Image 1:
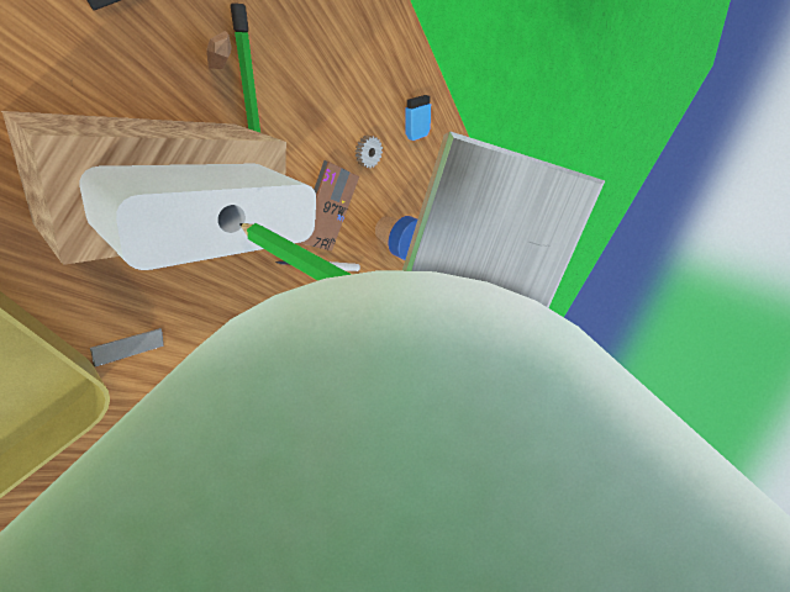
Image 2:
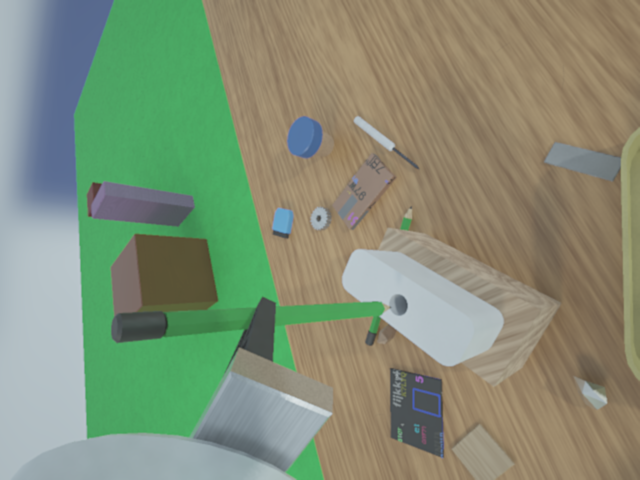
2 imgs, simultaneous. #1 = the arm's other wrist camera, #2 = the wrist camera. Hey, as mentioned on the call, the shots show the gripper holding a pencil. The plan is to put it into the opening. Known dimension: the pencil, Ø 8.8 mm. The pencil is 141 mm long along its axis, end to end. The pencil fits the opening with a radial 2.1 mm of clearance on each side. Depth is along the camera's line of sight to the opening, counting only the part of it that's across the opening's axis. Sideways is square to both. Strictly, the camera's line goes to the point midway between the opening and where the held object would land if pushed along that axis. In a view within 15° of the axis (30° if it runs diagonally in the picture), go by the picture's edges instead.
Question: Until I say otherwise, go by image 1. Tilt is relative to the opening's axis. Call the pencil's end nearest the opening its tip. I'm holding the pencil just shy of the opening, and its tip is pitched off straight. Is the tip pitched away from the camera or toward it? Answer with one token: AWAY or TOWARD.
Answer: TOWARD
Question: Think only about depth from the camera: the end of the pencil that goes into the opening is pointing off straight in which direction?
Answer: Toward the camera
